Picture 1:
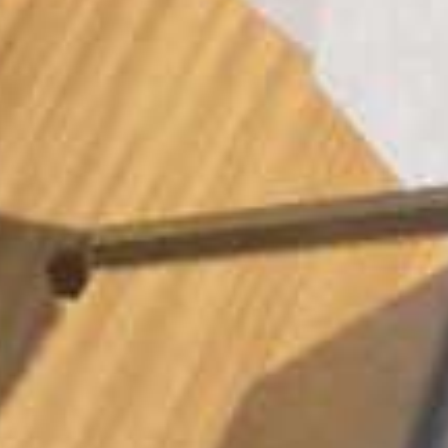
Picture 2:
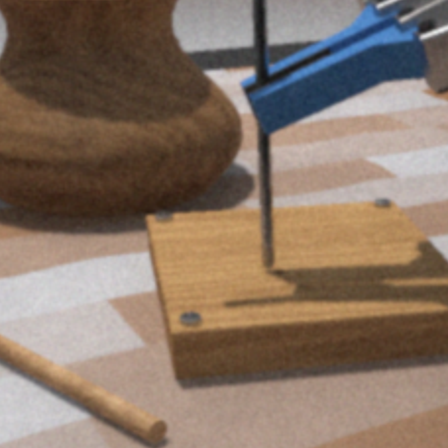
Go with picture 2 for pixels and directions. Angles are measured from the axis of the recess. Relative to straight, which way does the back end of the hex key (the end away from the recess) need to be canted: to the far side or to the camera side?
Camera side
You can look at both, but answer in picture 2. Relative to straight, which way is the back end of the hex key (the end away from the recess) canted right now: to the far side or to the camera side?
Far side
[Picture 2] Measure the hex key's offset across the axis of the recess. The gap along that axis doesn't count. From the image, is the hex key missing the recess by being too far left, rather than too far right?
Yes
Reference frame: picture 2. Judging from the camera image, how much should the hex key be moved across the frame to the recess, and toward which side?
3.0 mm toward the right
